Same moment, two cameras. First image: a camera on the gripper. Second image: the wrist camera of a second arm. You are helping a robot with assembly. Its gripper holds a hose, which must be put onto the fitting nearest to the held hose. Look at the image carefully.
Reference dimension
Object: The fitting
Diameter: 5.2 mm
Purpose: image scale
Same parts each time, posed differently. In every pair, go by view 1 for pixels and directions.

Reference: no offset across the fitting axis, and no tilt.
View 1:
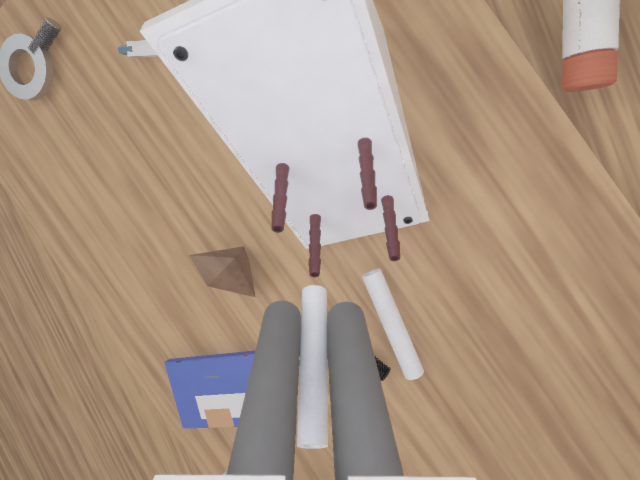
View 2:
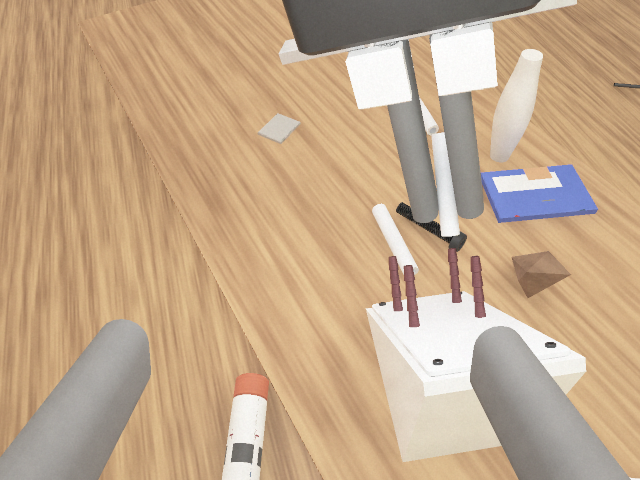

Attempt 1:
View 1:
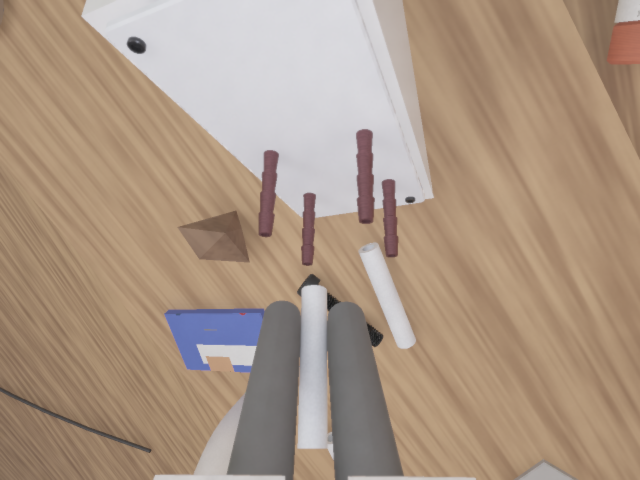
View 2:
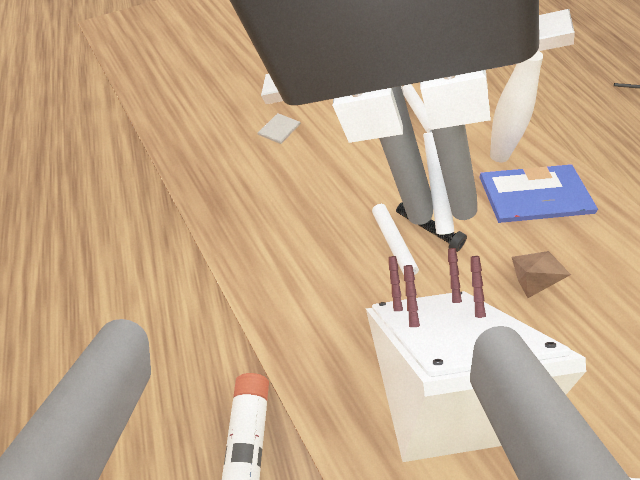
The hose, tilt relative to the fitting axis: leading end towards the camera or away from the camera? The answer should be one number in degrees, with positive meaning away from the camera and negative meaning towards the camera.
+7
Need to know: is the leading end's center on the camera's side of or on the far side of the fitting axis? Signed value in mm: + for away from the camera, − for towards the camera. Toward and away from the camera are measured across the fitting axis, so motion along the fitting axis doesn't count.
+4.2
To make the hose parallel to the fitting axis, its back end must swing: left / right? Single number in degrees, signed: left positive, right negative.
+1
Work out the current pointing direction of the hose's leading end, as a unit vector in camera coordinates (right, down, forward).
[0.01, -0.89, 0.46]

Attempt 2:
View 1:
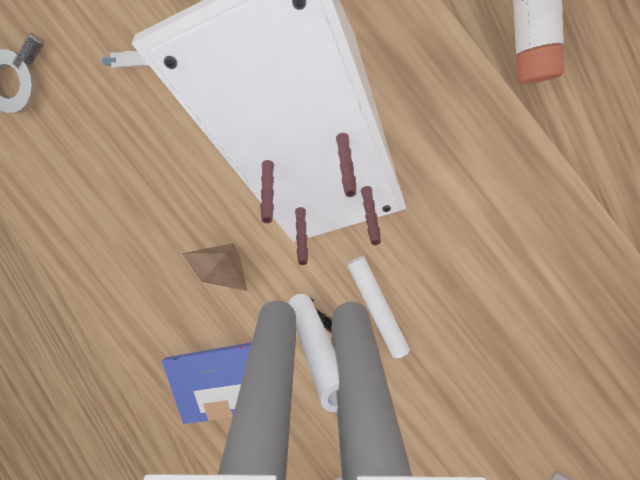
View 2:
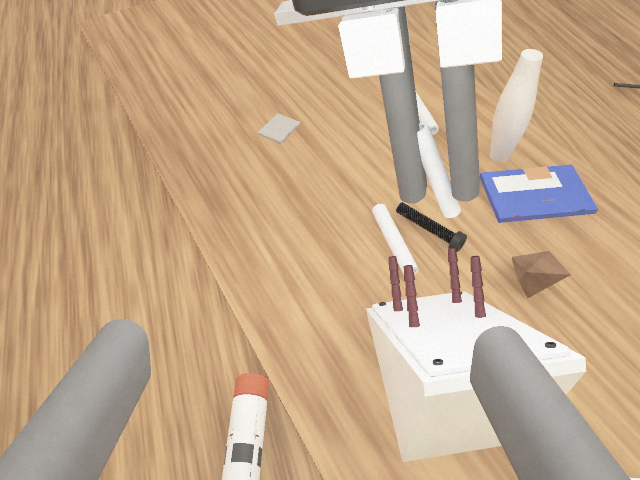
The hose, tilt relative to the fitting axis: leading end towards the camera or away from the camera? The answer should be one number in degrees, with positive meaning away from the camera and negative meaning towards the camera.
+34
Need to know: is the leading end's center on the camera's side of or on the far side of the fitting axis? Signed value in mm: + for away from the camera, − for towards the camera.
+0.6
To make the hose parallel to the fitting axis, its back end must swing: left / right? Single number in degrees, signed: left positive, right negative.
+10
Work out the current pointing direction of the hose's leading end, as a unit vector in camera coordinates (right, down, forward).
[-0.24, -0.33, 0.92]

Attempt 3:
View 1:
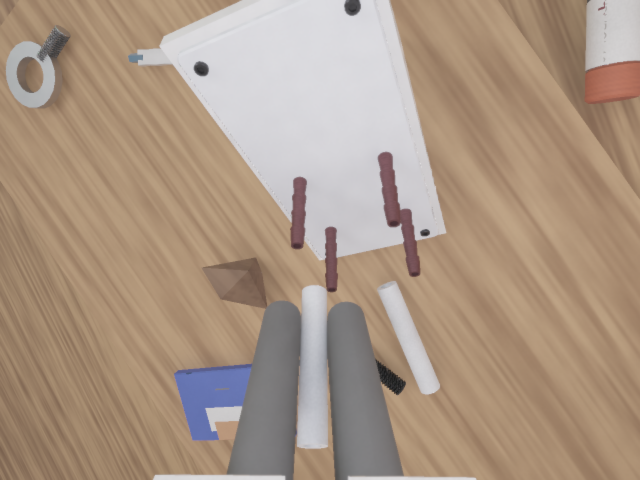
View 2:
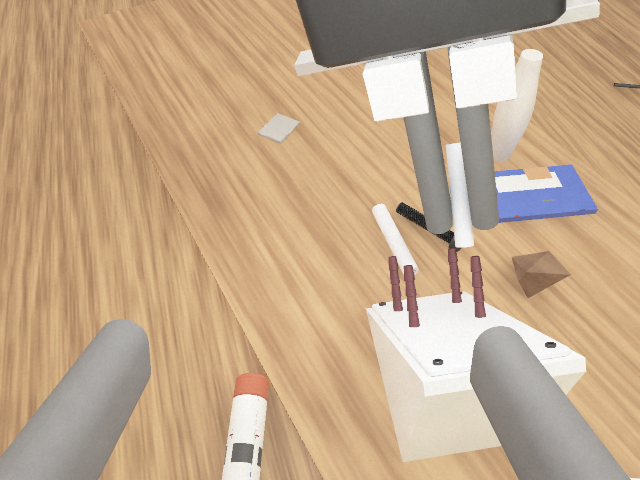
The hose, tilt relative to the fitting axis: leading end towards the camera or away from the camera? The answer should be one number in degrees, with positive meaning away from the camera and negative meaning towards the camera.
0
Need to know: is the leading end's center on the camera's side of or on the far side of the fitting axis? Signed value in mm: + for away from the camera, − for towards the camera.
-0.9
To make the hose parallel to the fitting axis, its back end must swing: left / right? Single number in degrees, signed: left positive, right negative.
0
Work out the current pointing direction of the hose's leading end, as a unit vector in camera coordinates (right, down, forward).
[0.00, -0.81, 0.59]
